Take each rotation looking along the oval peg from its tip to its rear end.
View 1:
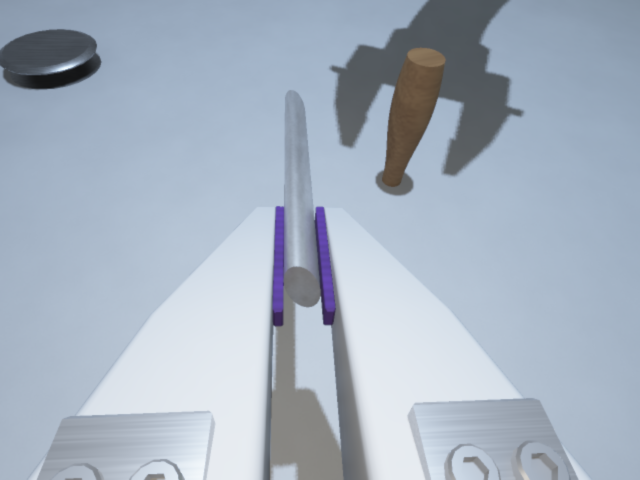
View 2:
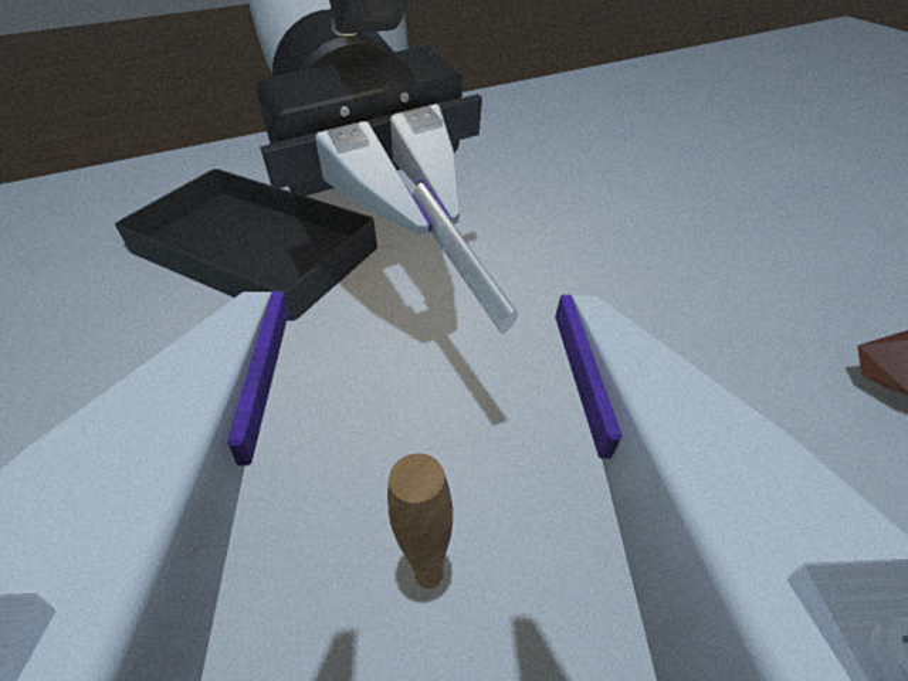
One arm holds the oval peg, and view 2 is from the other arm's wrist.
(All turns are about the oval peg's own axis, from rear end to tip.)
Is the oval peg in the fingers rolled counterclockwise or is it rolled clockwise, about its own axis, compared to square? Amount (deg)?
clockwise, 16°

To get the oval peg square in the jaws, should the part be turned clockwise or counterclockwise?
counterclockwise

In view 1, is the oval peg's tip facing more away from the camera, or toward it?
away
